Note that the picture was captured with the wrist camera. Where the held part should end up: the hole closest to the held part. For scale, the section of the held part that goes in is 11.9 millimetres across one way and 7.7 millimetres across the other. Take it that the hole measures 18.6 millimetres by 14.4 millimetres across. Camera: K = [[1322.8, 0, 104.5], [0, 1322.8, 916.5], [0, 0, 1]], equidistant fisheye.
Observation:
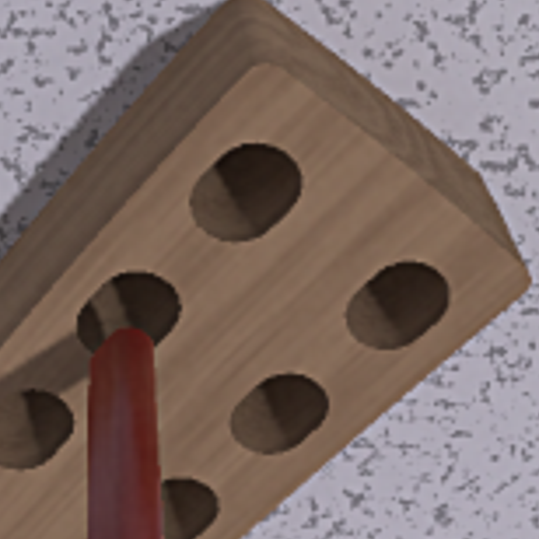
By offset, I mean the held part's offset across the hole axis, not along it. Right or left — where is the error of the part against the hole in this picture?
Left

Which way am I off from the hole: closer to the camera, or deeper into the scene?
Deeper into the scene.

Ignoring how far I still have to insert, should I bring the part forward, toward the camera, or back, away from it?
I should bring it forward.

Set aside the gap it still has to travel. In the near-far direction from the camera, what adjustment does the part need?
Move it nearer the camera.
